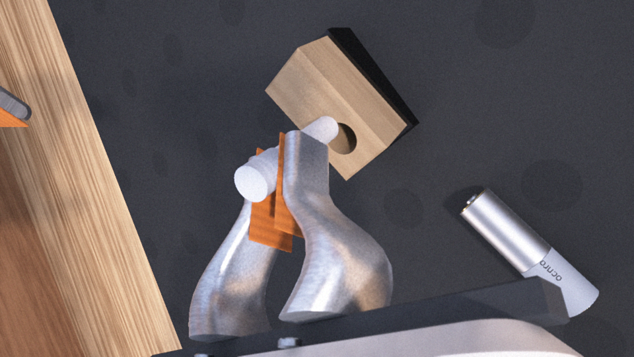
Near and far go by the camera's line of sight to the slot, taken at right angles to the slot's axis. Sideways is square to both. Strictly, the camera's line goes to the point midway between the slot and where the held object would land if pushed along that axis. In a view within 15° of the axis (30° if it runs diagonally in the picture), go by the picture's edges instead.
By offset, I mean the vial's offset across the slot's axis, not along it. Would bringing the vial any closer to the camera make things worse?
No
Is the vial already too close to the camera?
No
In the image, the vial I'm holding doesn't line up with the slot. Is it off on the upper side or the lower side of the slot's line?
upper
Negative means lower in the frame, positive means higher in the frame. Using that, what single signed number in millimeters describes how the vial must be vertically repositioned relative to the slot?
-6.4 mm
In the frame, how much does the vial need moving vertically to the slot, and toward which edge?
6.4 mm, toward the bottom edge
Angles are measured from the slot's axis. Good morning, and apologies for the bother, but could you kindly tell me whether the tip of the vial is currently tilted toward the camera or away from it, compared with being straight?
Away
